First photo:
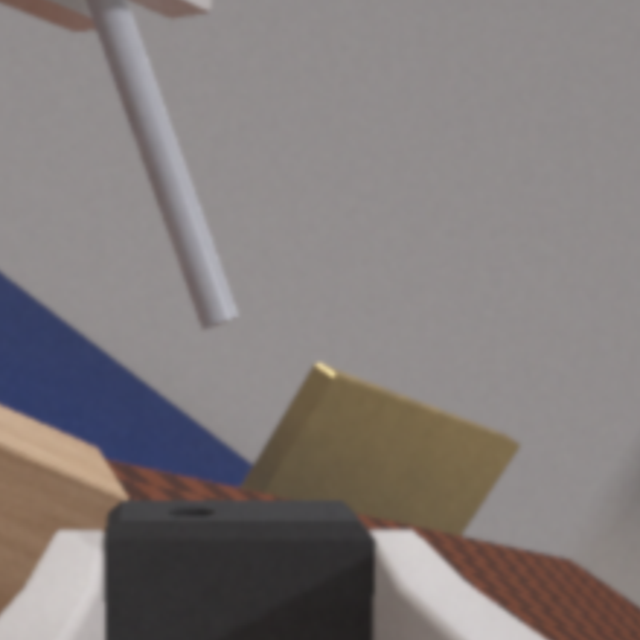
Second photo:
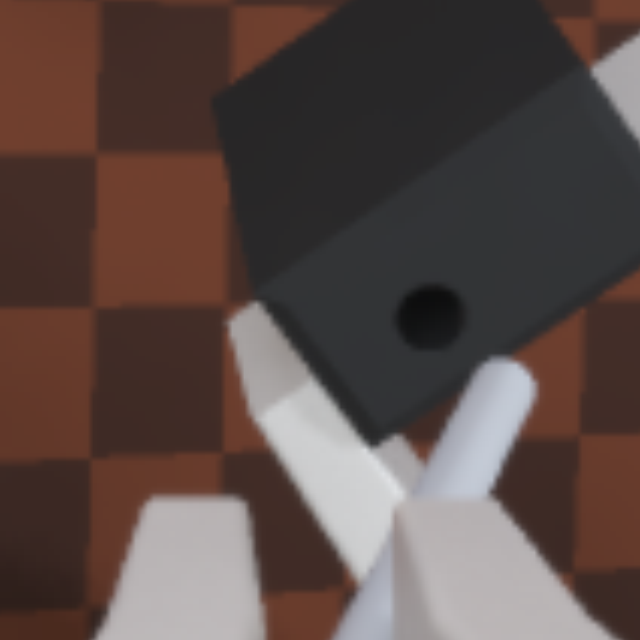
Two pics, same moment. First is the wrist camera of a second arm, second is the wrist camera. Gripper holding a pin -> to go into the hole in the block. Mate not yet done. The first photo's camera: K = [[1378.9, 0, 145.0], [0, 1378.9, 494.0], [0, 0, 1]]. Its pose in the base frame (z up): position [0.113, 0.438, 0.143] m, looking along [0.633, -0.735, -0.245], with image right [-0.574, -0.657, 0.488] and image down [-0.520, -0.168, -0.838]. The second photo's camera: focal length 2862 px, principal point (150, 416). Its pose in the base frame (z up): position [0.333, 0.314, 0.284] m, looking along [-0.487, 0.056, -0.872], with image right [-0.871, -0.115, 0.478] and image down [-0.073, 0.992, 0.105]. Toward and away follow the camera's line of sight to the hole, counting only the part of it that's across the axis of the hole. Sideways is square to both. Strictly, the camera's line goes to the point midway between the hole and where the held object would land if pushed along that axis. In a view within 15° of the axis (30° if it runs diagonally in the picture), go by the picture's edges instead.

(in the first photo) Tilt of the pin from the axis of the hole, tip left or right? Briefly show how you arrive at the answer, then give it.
Tip at (220, 323)
30 mm back along its center line: (131, 71)
If it were straight, that would be at (223, 47)
The difference has a component of 92.2 px left
At about 9.0 px/mm, that's 92.2 / 9.0 = 10.2 mm
Its back end leans asin(10.2 / 30) = 20° that way, so its tip points right
=> Right

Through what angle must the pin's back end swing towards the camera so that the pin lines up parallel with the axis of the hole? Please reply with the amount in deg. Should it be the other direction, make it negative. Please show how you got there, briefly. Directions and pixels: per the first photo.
If it were straight, the pin would be seen about 87° from end-on
It's seen about 93° from end-on
Its back end leans 93 - 87 = 6° away from the camera, so its tip points towards the camera
=> 6

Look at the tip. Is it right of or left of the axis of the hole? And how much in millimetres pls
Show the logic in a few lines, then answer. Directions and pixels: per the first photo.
Tip at (220, 323), hole at (191, 511)
Gap along the axis ≈ 21.7 mm
Pushed straight in, it lands at (218, 510)
Its miss has a component of 27.5 px right
Scale that way ≈ 8.63 px/mm
Offset = 27.5 / 8.63 = 3.2 mm
=> Right, 3.2 mm

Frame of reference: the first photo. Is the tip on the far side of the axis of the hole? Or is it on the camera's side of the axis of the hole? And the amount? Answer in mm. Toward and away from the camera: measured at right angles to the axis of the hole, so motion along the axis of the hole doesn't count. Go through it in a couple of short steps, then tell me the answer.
The first photo: tip at (220, 323), hole at (191, 511)
The second photo: tip at (503, 388), hole at (430, 320)
Let g be the gap along the axis, d the offset away from the first photo's camera, and s the offset to the right in the first photo
s ≈ 3.2 mm
In the first photo it looks 21.4 mm out along the axis: 0.98 g + 0.19 d = 21.4
In the second photo it looks 6.1 mm out along the axis: 0.35 g - 0.92 d - 0.19 s = 6.1
Solving: g = 21.7 mm, d = 0.9 mm
=> Far side, 0.9 mm
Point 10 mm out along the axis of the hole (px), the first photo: (191, 426)
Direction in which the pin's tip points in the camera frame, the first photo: [0.34, 0.94, 0.04]
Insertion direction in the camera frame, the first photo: [0.00, 0.98, 0.18]
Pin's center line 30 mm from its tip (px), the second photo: (396, 596)
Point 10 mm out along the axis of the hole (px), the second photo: (447, 365)
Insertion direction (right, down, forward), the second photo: [-0.03, -0.36, 0.93]
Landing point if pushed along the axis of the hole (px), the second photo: (460, 289)

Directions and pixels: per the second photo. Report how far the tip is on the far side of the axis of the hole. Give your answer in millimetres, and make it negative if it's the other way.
-1.4

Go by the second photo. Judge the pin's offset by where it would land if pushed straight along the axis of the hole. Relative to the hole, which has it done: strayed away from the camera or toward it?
toward

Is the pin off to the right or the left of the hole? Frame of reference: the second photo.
It's off to the right.

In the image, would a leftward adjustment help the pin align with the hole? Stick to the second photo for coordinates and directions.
Yes
